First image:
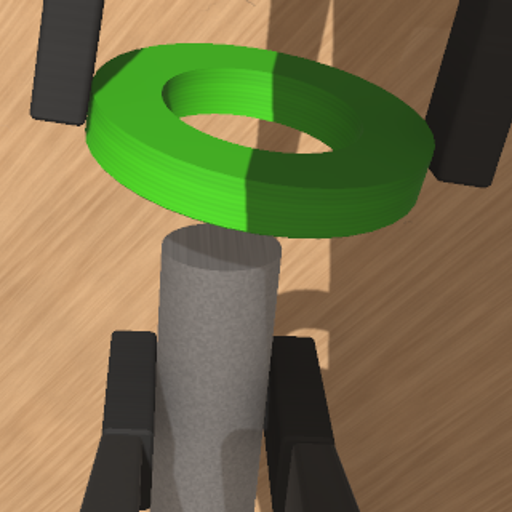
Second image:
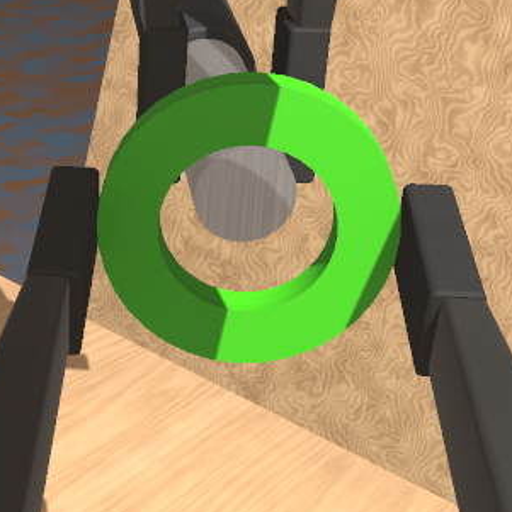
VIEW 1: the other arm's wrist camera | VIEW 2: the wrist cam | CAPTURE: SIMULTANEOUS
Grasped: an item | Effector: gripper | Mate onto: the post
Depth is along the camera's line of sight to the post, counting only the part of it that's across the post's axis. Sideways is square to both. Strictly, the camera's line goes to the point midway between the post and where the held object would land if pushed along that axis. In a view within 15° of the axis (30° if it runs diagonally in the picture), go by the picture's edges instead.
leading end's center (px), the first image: (250, 155)
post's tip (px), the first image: (221, 246)
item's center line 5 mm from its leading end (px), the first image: (258, 121)
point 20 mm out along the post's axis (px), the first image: (231, 113)
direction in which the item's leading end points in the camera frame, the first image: [-0.11, 0.78, 0.62]
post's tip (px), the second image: (245, 196)
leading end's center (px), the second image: (246, 214)
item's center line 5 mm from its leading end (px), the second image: (246, 225)
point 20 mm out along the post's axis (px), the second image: (265, 252)
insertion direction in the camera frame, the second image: [-0.06, -0.51, 0.86]
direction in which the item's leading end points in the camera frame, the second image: [0.08, -0.42, 0.90]
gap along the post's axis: 16 mm
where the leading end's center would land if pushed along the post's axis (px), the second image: (231, 172)
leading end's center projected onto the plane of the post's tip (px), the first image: (241, 259)
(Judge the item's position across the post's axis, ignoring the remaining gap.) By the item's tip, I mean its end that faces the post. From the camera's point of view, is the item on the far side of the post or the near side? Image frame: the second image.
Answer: The near side
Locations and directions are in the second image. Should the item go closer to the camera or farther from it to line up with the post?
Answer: Farther
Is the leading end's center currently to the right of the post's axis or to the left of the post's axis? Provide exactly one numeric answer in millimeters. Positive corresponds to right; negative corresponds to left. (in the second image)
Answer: -1
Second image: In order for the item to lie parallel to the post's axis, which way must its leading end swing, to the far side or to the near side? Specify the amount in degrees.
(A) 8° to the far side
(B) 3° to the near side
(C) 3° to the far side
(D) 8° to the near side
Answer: D
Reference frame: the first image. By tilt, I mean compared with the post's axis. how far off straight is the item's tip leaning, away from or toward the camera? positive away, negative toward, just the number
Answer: +5°
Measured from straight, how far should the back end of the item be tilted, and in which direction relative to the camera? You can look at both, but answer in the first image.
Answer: 5°, away from the camera
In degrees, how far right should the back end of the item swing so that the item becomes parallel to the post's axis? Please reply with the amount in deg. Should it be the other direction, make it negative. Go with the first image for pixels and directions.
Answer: -8
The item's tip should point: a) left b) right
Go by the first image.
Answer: b
